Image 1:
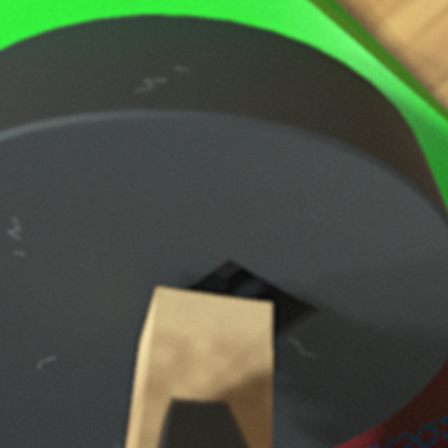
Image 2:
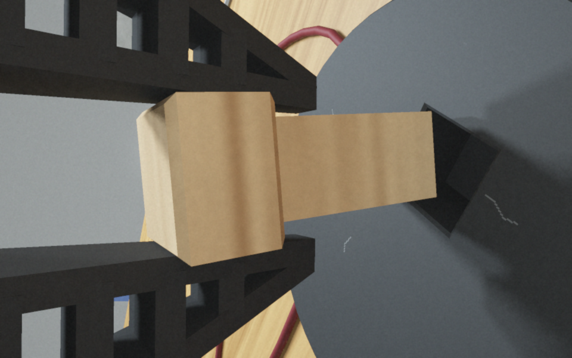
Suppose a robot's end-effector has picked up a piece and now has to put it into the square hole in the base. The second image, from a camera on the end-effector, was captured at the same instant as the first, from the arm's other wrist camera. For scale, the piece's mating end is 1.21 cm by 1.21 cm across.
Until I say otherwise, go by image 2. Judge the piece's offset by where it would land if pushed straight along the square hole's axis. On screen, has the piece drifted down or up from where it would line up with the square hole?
Up

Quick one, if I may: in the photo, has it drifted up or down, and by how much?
Up, 1.8 mm

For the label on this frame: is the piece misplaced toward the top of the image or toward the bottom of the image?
Top

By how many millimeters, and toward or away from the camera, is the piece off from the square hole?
3.8 mm away from the camera.

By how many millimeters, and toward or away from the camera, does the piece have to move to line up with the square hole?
3.8 mm toward the camera.

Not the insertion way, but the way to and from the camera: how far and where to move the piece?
3.8 mm closer to the camera

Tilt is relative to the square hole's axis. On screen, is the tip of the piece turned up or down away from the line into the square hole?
up

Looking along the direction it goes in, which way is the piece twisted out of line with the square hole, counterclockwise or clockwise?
It's twisted 31.7° counterclockwise out of line.

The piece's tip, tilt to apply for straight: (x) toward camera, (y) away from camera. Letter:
y

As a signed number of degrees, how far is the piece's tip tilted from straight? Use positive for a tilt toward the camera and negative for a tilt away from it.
+3.5°
